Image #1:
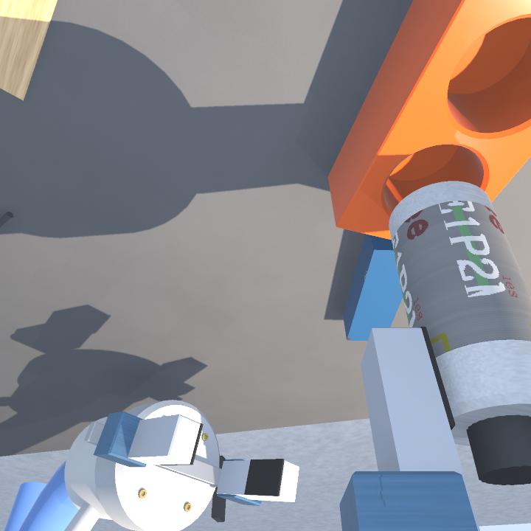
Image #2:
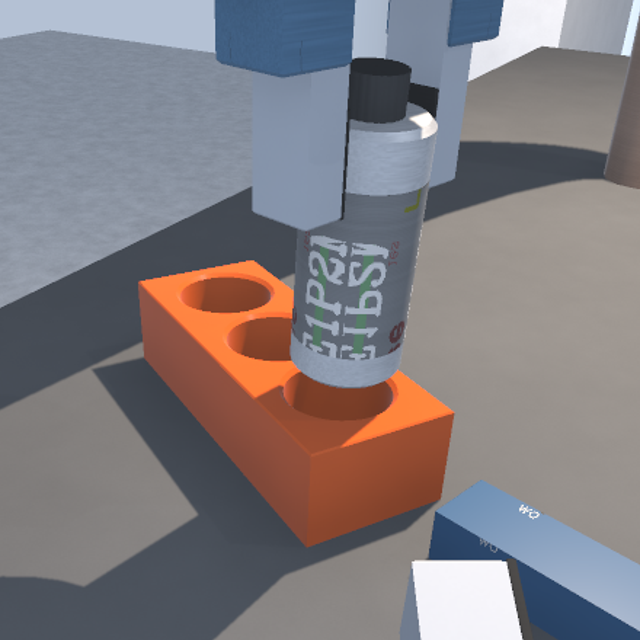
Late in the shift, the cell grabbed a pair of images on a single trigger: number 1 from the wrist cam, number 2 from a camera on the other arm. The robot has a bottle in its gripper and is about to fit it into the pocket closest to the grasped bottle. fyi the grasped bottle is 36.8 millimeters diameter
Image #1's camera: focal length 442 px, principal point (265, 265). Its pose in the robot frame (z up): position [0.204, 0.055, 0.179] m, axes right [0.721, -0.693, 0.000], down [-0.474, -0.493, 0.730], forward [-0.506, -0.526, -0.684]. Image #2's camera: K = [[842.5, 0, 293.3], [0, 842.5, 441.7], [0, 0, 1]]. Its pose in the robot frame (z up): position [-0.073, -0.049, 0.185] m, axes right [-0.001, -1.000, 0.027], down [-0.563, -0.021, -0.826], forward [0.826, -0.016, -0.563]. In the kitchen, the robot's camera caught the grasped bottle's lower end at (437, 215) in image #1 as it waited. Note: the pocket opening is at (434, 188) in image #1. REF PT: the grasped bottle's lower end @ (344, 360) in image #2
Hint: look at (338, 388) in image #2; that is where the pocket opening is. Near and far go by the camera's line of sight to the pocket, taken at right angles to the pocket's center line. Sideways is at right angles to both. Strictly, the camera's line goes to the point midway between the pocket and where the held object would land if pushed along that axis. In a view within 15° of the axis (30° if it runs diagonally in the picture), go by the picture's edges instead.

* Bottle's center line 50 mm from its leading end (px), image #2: (360, 218)

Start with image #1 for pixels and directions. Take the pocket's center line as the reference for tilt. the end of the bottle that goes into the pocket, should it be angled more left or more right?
left

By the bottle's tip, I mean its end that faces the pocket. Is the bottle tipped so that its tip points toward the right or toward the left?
Its tip points toward the right.
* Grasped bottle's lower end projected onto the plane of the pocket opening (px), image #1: (429, 194)

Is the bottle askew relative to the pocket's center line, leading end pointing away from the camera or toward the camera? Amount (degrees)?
Toward, 2°

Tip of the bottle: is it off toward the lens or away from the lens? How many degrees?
Toward the lens, 2°
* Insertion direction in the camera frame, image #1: [0.00, -0.73, 0.68]
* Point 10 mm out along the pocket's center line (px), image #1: (440, 205)

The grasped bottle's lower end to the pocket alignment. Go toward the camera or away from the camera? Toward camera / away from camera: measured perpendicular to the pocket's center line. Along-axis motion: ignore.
Toward

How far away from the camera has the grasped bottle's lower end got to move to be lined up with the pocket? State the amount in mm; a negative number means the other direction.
-1.9
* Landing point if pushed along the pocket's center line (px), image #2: (342, 392)

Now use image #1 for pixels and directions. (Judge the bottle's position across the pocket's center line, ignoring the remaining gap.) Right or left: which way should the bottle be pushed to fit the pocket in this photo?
It should be pushed to the right.

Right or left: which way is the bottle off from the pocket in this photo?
It's off to the left.
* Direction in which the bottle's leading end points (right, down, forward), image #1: [0.03, -0.77, 0.63]
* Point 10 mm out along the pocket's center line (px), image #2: (340, 362)
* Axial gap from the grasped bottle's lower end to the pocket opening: 12.4 mm
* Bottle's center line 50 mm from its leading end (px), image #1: (472, 328)

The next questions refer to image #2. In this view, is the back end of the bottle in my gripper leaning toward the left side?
No

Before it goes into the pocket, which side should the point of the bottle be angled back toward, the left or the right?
It should be angled back toward the right.
